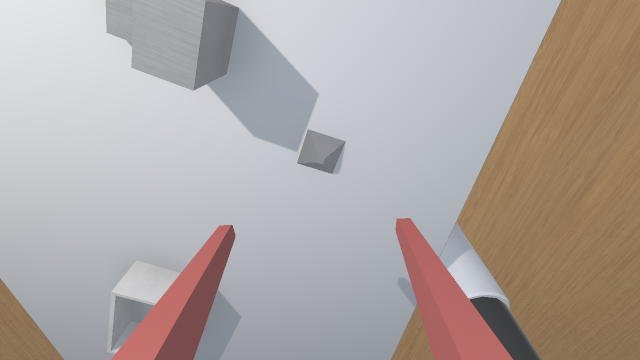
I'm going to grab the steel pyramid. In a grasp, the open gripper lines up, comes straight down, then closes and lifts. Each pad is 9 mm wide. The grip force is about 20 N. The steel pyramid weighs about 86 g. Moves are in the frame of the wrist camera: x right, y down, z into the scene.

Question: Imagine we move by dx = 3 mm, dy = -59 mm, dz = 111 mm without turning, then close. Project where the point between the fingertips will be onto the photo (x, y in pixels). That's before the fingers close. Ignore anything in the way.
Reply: (319, 145)

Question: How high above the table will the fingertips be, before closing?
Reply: 10 mm

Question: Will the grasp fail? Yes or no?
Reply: Yes
